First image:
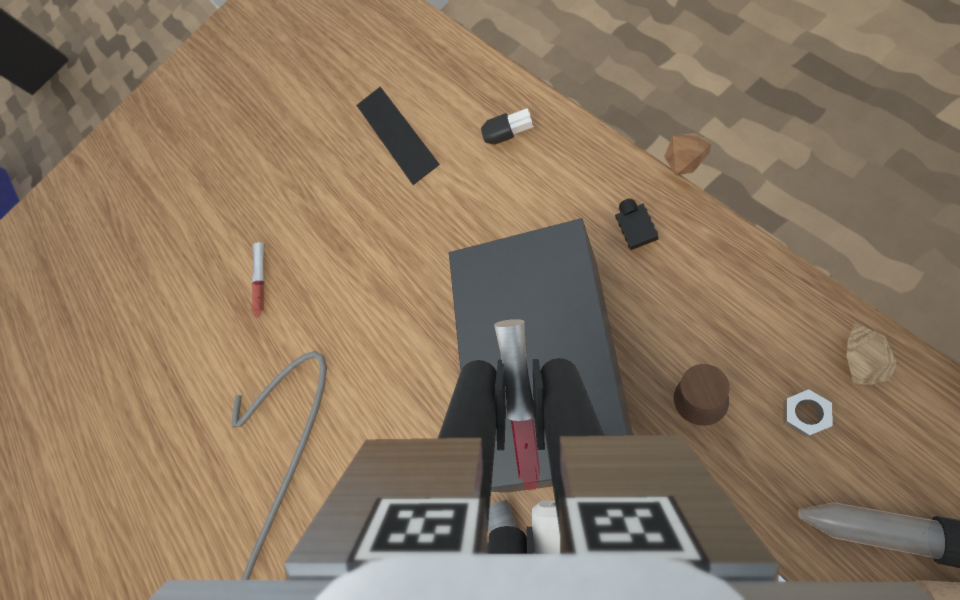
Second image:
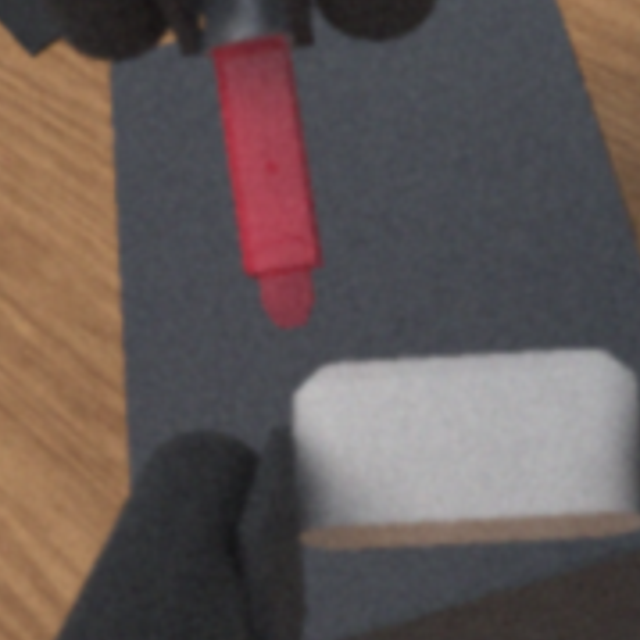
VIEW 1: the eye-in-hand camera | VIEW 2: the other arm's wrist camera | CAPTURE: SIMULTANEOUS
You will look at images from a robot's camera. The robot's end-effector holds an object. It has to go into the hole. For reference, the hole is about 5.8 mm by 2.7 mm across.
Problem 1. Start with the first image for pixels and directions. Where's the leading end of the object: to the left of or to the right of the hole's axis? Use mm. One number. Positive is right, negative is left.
-9.3
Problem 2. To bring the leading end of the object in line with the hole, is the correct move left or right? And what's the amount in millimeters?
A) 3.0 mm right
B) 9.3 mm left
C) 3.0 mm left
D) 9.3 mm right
D
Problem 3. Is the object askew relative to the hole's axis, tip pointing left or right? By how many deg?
5 degrees right
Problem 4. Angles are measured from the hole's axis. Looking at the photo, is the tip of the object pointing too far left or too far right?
It's pointing too far right.
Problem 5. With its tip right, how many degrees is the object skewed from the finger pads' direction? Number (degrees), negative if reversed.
5
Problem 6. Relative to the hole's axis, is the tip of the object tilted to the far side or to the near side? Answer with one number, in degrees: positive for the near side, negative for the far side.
-12
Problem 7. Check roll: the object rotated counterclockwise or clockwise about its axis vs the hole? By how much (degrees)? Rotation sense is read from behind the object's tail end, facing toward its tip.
Unclear from this view: somewhere between 34 degrees clockwise and 2 degrees clockwise. A closer look or another angle would help.
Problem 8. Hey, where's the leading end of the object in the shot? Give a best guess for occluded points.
(531, 489)
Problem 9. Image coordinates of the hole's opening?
(559, 503)
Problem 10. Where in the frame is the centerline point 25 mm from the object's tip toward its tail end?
(522, 424)
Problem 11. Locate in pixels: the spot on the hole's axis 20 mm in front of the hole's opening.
(557, 446)
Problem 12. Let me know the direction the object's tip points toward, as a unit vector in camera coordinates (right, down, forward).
[0.14, 0.96, 0.25]
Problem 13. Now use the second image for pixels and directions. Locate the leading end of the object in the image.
(293, 326)
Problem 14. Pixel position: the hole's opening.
(391, 369)
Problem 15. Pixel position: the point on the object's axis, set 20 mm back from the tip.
(263, 127)
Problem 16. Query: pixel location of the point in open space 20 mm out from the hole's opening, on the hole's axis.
(382, 176)
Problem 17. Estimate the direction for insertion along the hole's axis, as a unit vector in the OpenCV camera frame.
[0.03, 0.93, -0.35]
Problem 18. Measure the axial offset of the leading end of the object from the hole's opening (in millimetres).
5.0
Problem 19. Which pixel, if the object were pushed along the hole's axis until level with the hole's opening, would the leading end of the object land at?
(295, 375)
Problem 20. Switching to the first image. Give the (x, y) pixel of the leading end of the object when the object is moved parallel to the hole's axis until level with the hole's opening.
(531, 503)
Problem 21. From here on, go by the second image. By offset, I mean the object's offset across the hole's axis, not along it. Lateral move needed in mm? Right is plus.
9.3 mm
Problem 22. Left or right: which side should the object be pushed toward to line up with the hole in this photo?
right
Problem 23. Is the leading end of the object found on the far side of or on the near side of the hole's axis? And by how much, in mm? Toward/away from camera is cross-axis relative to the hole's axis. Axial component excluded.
0.8 mm to the far side
